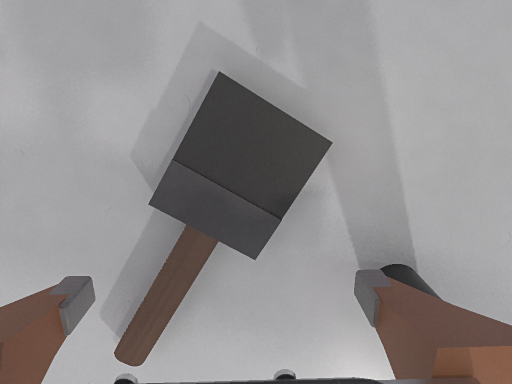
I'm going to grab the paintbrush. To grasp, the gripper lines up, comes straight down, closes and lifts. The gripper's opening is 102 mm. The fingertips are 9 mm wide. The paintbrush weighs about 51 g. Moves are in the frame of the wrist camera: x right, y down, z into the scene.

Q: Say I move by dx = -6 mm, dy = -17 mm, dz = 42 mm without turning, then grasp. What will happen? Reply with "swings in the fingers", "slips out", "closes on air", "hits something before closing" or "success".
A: success

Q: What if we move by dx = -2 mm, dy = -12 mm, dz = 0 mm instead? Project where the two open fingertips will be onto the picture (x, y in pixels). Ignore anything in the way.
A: [90, 257] and [350, 251]

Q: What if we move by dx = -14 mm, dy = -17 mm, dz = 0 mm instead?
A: [57, 245] and [318, 240]
